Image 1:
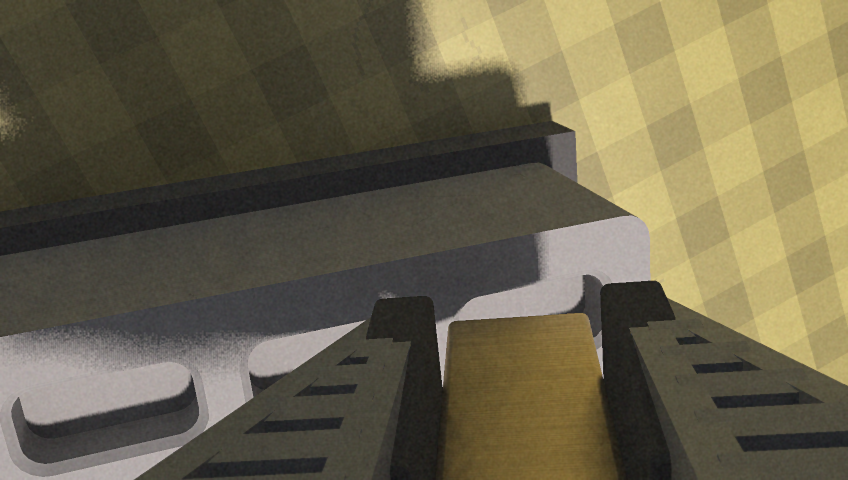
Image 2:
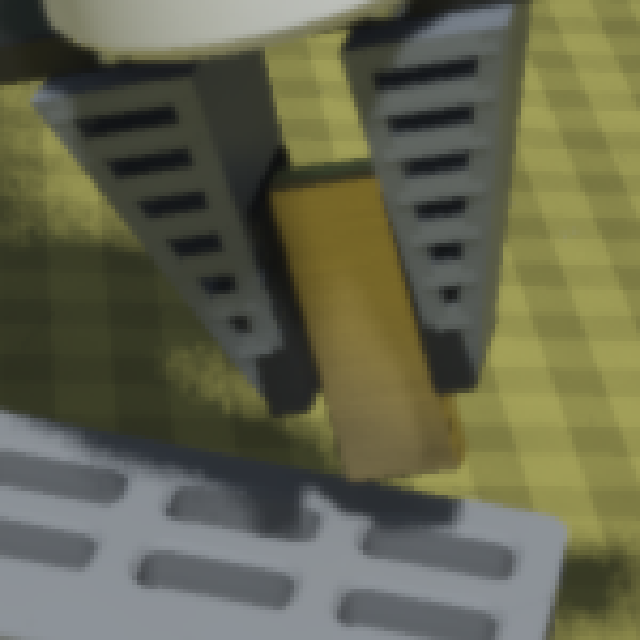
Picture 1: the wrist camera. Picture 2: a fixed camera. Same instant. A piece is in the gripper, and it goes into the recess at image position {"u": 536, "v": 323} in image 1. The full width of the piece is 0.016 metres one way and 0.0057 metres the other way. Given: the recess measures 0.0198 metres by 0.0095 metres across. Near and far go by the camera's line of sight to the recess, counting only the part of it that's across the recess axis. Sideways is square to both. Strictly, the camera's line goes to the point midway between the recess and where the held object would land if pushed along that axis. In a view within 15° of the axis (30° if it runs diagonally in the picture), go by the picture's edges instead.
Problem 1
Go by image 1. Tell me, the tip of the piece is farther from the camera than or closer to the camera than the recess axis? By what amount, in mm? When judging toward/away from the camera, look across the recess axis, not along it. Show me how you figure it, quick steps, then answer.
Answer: Image 1: tip at x=518, y=335, recess at x=536, y=323
Image 2: tip at x=408, y=469, recess at x=439, y=545
Let g be the gap along the axis, d the offset away from image 1's camera, and s the offset to the right in image 1
s ≈ -2.6 mm
In image 1 it looks -0.4 mm out along the axis: 0.54 g + 0.84 d + 0.02 s = -0.4
In image 2 it looks 9.1 mm out along the axis: 0.84 g - 0.47 d + 0.28 s = 9.1
Solving: g = 8.4 mm, d = -5.8 mm
Answer: 5.8 mm closer

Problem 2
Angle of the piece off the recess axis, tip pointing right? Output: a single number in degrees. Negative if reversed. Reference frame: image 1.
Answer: +16

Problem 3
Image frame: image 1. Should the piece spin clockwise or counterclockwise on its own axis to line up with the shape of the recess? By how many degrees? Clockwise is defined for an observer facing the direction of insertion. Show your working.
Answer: Across its tip, its midline runs from x=458, y=339 to x=580, y=331
Matched to the recess, that would run from x=457, y=339 to x=580, y=332
So it's rolled about 0°
Answer: 0°

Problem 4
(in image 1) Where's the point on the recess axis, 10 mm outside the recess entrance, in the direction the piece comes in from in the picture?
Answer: x=570, y=356

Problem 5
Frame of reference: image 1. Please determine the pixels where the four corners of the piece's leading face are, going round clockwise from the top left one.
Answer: x=456, y=324, x=579, y=316, x=581, y=346, x=459, y=353

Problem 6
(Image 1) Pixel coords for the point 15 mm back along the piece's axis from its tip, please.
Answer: x=523, y=403

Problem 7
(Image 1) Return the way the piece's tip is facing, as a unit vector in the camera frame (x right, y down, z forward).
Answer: [0.06, -0.35, 0.93]

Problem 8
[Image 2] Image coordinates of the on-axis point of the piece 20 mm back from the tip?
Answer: x=372, y=334

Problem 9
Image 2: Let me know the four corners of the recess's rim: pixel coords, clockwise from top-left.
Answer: x=371, y=512, x=518, y=540, x=508, y=579, x=358, y=550

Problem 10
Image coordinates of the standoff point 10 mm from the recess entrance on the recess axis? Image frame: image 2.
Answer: x=447, y=479

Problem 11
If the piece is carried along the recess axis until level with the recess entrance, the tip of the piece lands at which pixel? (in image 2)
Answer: x=401, y=524

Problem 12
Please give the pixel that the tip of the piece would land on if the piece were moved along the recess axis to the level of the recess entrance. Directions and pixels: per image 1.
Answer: x=493, y=308

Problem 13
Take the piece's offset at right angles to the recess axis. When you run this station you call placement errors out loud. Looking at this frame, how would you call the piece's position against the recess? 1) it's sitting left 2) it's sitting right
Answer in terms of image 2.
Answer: 1

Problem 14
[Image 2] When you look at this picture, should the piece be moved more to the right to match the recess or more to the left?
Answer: right
